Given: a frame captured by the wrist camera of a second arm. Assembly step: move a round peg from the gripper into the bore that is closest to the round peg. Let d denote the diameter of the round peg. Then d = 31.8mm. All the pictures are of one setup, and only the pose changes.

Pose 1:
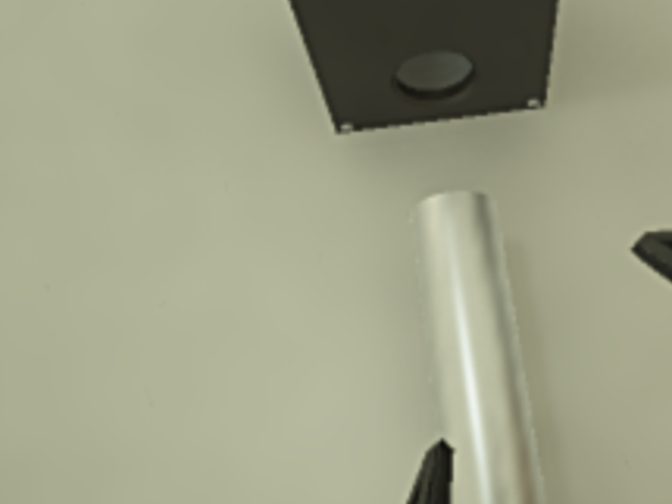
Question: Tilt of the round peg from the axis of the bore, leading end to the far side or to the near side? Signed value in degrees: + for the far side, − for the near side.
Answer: 0
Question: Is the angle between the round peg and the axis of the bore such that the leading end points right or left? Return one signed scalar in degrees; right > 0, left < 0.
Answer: 0
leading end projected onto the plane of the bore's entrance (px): (435, 81)

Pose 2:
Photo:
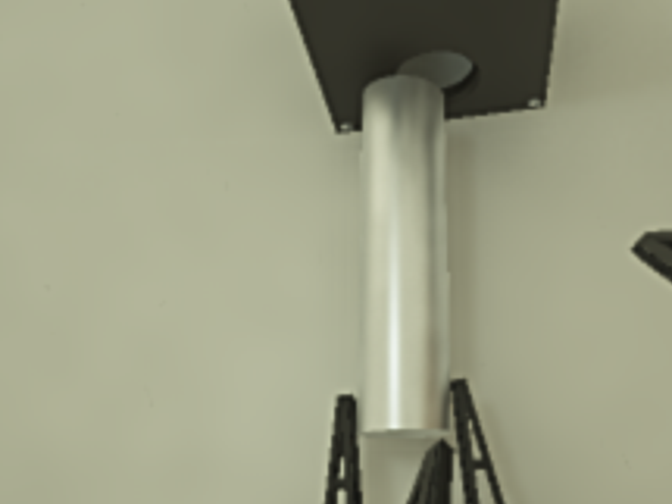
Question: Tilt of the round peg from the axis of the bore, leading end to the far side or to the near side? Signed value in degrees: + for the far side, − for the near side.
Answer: -3
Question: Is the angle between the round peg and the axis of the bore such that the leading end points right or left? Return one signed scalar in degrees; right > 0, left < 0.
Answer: 6
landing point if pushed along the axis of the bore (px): (401, 84)
